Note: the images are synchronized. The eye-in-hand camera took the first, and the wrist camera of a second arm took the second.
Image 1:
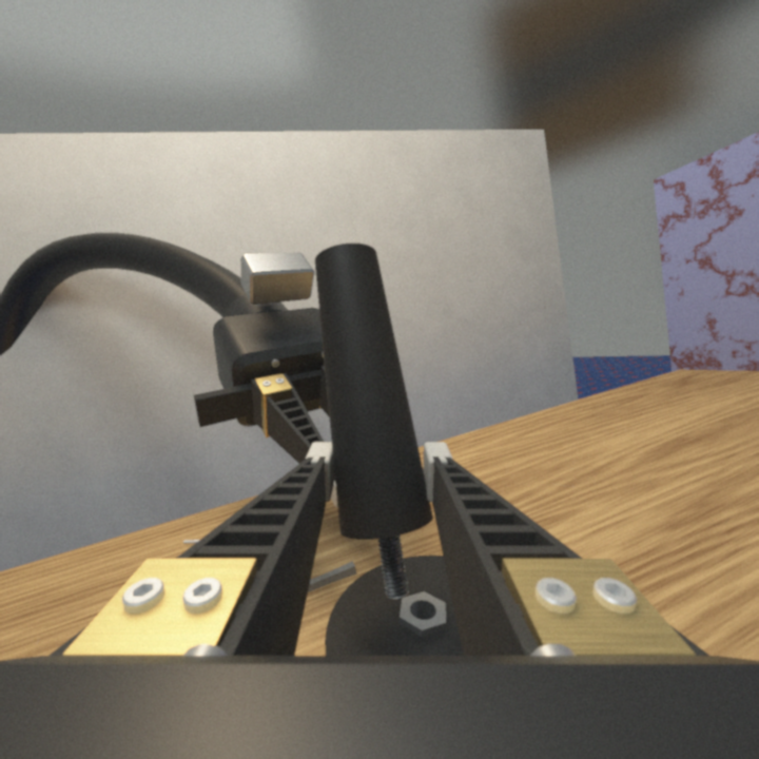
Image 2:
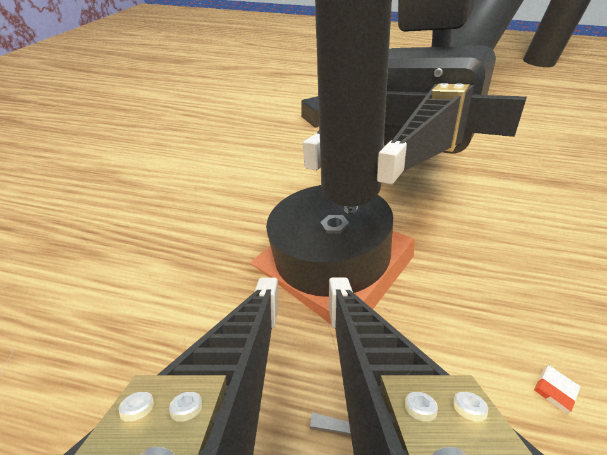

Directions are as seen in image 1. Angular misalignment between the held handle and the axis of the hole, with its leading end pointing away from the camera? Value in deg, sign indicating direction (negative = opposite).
-14
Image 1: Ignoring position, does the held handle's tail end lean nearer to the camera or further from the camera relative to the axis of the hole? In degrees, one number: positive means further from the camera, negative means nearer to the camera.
14
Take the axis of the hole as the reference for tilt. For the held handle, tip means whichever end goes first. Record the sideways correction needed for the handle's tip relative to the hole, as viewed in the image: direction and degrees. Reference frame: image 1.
Left, 10°
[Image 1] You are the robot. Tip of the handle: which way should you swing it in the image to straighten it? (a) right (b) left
b
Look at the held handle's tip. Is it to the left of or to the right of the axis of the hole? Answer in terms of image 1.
Left
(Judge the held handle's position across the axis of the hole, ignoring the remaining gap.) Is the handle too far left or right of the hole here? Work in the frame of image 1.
left
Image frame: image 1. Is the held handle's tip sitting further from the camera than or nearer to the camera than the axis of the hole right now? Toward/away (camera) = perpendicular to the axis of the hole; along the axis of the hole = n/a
Nearer
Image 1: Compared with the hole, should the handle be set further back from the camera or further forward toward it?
Further back
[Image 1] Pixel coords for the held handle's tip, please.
[397, 594]
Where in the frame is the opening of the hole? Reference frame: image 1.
[423, 609]
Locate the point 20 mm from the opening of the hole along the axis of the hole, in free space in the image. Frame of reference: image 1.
[424, 556]
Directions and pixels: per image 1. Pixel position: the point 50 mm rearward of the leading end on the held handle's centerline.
[374, 443]
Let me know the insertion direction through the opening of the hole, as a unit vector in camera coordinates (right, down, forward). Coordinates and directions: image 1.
[0.00, 0.99, 0.15]
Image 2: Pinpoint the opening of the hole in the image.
[334, 222]
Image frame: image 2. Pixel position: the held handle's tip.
[350, 209]
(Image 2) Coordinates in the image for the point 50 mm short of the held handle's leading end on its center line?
[351, 144]
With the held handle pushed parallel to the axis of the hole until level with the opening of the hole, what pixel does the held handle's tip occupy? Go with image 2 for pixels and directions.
[351, 221]
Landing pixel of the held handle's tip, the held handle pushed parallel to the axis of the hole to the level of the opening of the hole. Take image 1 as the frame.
[397, 619]
